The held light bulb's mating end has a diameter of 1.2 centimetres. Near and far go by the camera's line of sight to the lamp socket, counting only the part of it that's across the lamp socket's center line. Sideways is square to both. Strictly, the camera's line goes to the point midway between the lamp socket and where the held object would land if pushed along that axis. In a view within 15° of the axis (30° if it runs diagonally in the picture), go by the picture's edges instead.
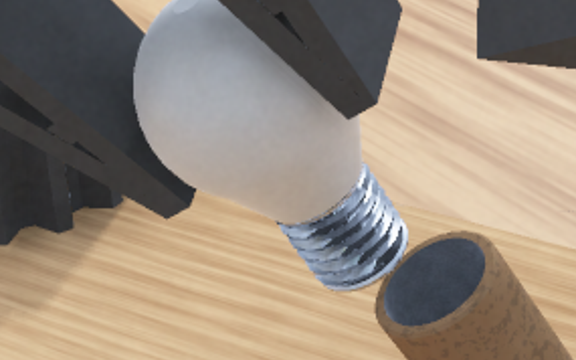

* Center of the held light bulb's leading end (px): (364, 255)
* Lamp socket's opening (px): (433, 281)
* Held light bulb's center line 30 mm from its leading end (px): (227, 59)
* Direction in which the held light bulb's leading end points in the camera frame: [0.49, 0.65, 0.58]
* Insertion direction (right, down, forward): [0.53, 0.64, 0.56]
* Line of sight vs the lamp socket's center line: 52°
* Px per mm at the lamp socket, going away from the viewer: 5.5
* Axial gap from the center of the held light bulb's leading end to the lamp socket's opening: 5 mm
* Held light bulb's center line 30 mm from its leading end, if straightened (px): (215, 64)
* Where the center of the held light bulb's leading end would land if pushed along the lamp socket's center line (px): (383, 280)

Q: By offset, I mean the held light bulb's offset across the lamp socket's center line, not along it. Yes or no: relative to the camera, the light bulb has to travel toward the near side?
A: Yes

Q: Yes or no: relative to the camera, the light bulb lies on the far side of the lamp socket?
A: Yes

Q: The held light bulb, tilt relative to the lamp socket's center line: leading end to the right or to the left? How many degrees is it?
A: Left, 2°

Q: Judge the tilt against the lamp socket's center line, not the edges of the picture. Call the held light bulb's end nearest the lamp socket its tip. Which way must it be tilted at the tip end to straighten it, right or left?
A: right

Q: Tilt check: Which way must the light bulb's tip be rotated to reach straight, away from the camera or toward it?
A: The tip must be rotated 2° toward the camera.

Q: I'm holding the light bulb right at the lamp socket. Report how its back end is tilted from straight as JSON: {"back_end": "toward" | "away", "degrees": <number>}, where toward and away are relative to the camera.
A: {"back_end": "toward", "degrees": 2}
